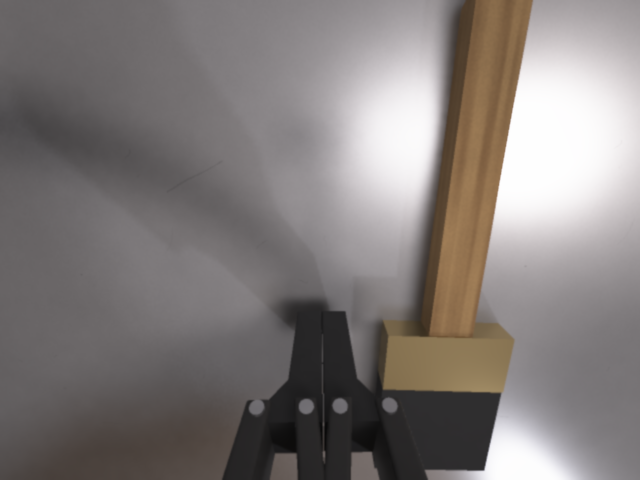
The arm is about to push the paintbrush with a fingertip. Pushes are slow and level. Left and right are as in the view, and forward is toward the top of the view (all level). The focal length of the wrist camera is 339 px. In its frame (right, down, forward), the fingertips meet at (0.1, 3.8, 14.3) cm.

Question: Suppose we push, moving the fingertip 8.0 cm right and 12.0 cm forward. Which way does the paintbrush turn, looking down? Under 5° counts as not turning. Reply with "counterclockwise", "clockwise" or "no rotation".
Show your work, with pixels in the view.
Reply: The push goes from (321, 329) to (568, 0).
In the view, it goes mostly up.
The center of mass is at (447, 320).
The push's line passes left of the center of mass.
Pushing up, left of the center of mass, turns it clockwise.
Answer: clockwise

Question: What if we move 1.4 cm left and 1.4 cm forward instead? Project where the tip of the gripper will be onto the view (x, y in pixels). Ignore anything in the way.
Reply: (287, 300)

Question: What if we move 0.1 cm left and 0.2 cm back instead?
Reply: (318, 332)

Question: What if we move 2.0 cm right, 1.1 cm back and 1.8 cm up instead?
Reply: (374, 379)

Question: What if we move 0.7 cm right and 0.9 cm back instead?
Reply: (338, 347)
